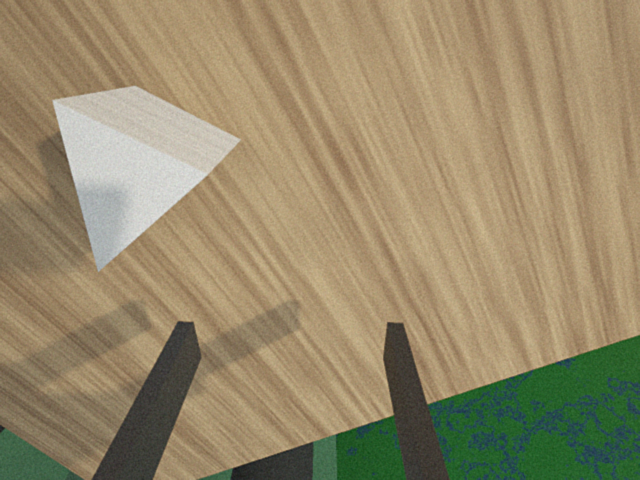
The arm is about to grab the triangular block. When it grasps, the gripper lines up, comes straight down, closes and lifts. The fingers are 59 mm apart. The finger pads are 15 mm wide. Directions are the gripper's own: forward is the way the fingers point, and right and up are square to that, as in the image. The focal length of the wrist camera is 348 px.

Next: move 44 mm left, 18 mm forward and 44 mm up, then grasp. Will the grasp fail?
No.
